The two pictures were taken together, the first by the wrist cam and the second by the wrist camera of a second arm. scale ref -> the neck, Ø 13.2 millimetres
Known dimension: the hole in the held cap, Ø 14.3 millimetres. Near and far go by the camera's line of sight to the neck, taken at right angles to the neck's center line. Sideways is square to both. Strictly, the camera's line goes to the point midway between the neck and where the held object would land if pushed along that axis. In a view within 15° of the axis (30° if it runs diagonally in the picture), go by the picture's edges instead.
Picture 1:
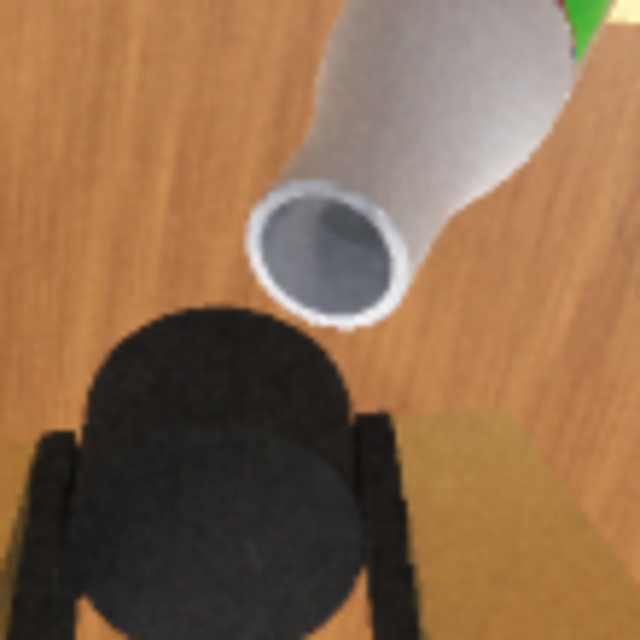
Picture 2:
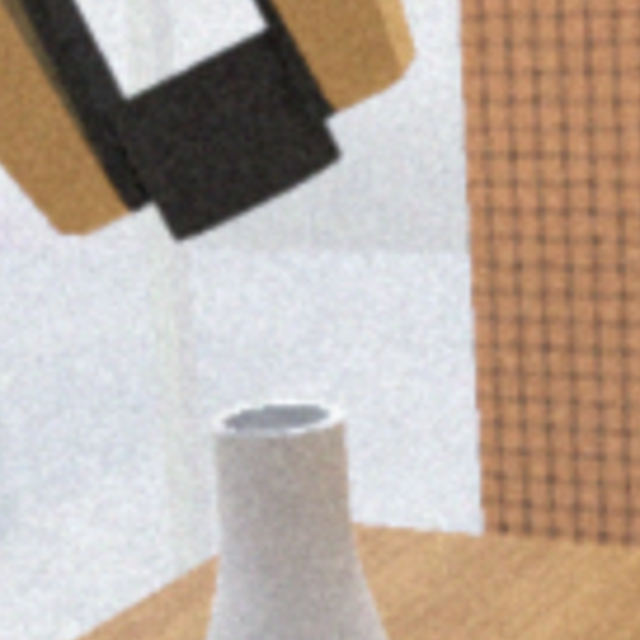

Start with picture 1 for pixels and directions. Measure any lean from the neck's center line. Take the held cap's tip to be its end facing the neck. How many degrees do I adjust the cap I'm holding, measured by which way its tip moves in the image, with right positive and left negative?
17°
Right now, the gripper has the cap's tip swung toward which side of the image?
Left
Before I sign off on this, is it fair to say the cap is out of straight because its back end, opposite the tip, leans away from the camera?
No
